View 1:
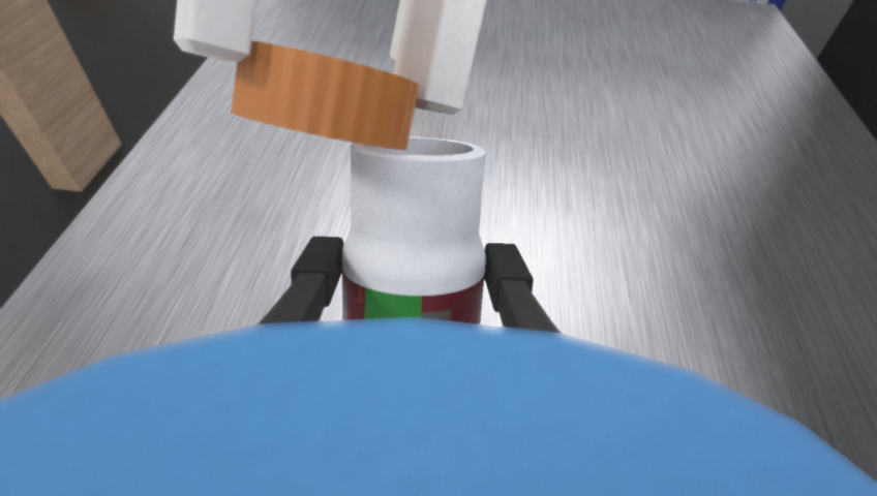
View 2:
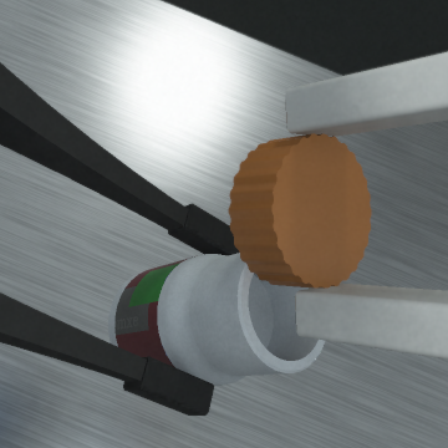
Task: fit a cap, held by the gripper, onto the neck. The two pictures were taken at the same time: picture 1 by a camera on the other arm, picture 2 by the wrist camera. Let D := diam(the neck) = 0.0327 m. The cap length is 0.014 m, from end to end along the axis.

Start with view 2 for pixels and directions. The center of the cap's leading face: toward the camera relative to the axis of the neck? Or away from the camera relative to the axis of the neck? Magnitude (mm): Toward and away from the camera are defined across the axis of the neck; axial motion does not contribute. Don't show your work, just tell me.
away, 3 mm
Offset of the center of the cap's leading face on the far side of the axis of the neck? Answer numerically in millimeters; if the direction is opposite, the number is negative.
3
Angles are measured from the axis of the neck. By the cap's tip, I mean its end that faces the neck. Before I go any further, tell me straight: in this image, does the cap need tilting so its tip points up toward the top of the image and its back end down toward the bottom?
No
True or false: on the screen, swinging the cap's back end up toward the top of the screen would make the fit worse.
False
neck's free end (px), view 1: (418, 145)
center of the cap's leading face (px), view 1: (322, 131)
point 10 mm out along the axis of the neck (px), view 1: (419, 103)
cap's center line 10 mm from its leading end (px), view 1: (330, 84)
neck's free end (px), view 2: (287, 306)
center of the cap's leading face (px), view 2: (282, 212)
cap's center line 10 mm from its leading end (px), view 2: (312, 211)
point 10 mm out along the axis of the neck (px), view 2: (317, 302)
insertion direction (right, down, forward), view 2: [-0.62, 0.24, 0.75]
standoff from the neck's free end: 4 mm
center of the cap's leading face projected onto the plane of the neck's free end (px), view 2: (271, 215)
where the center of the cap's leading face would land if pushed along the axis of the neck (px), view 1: (322, 148)
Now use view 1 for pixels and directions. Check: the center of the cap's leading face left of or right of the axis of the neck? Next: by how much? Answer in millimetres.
left, 22 mm
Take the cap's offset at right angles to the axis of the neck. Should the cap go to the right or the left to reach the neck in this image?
The right
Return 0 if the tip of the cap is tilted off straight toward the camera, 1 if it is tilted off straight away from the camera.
0
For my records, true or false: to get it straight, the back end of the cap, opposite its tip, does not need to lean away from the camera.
True
